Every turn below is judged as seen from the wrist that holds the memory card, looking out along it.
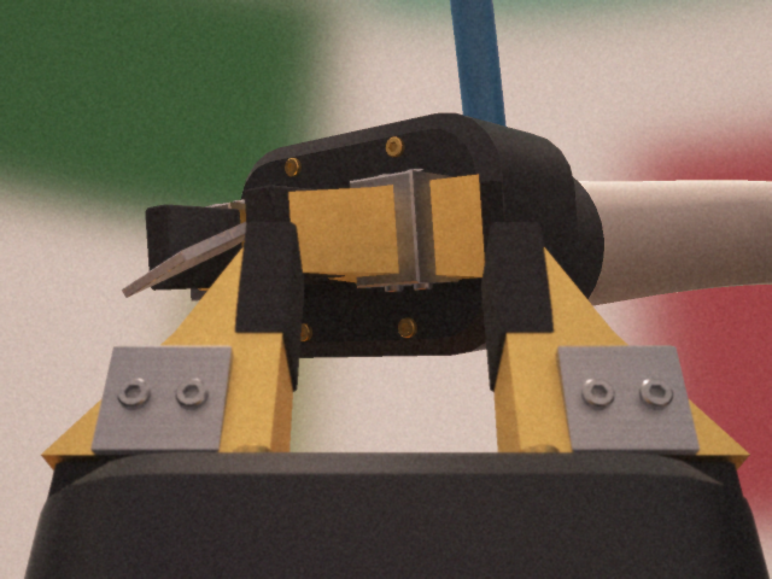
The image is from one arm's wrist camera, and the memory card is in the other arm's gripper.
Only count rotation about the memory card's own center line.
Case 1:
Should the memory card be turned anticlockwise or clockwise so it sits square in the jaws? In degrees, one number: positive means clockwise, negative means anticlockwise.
-16
